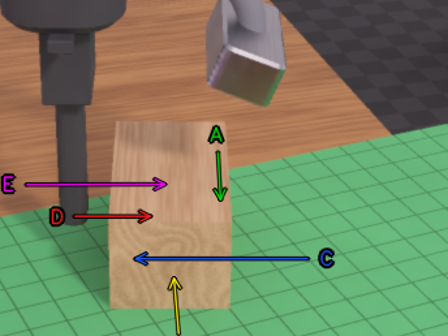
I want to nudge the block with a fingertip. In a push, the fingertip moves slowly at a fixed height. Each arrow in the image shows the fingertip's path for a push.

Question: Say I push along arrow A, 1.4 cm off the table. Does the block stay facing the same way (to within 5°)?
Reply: No
